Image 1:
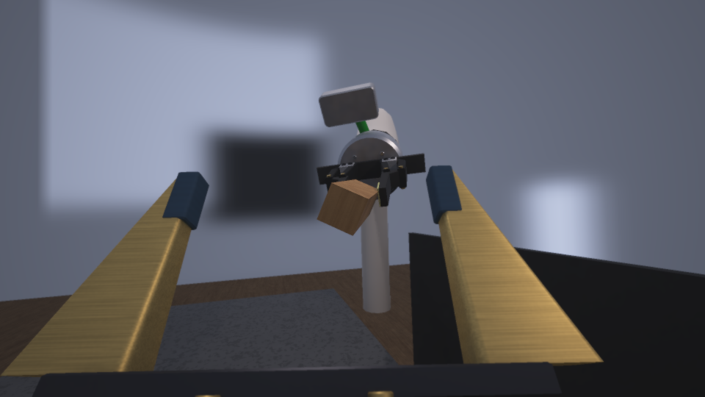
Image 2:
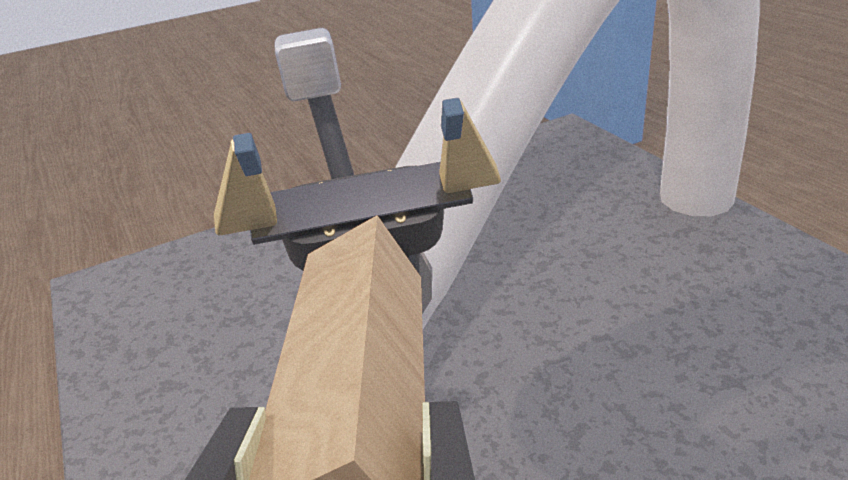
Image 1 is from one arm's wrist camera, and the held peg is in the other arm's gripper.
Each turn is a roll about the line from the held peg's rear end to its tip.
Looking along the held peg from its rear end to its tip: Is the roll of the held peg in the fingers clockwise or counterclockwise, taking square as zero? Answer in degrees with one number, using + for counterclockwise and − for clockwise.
30
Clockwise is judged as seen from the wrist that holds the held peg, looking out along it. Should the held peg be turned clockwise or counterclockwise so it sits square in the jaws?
clockwise
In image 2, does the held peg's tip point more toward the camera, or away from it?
away
